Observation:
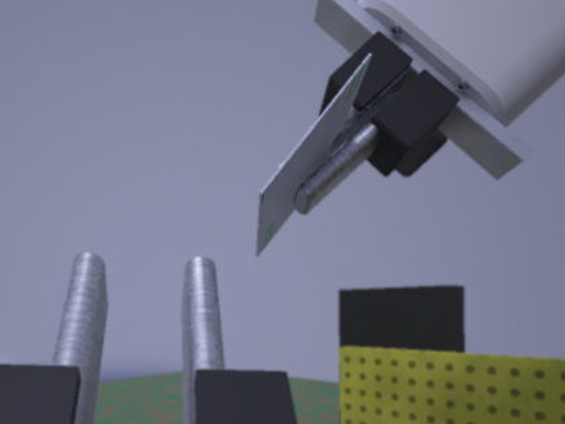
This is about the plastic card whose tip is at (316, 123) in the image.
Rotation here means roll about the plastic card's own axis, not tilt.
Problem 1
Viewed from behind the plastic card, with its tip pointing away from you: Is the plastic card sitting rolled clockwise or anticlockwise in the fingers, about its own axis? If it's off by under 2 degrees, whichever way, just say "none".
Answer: Clockwise
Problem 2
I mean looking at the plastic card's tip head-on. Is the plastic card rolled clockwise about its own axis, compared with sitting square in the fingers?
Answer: No
